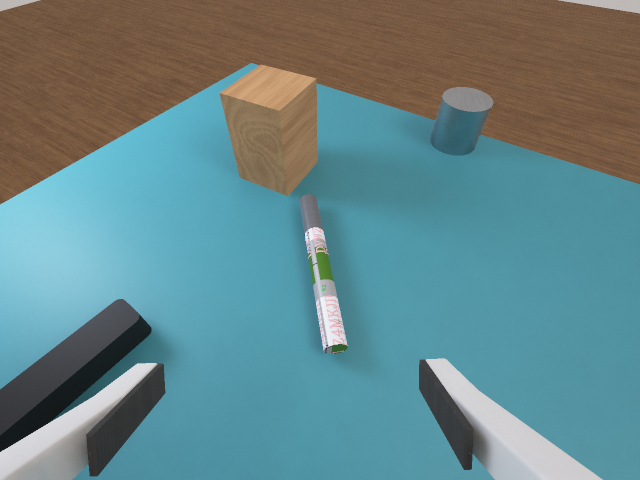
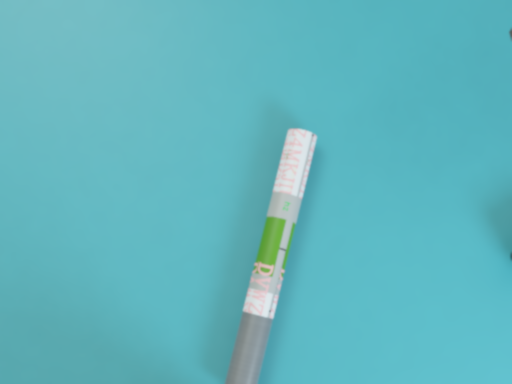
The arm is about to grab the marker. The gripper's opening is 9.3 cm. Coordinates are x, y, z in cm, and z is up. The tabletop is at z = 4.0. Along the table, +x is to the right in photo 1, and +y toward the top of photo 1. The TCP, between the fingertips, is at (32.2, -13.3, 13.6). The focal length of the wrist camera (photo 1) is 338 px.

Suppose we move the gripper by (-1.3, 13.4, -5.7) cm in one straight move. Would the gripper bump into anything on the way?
No

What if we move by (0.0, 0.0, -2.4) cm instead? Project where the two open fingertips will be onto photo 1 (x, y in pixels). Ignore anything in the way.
(185, 396) and (405, 392)

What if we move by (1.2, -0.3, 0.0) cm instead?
(195, 385) and (452, 381)

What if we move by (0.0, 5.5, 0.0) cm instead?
(199, 257) and (397, 254)
